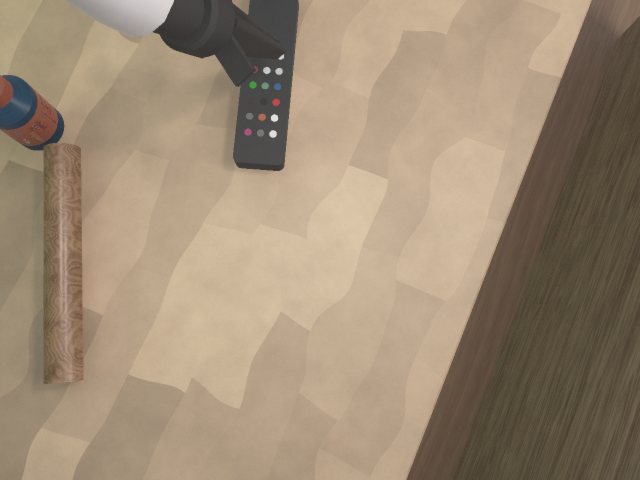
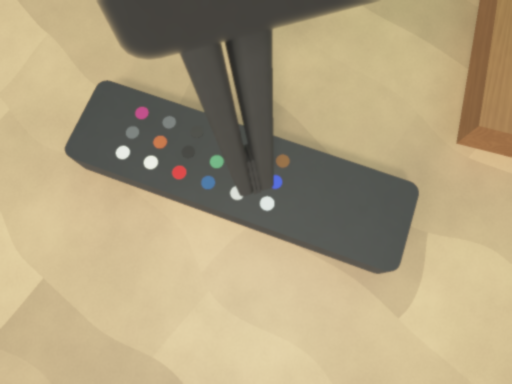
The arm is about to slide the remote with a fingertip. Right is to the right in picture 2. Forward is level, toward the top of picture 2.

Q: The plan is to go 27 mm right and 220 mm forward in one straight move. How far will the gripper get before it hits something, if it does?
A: About 193 mm
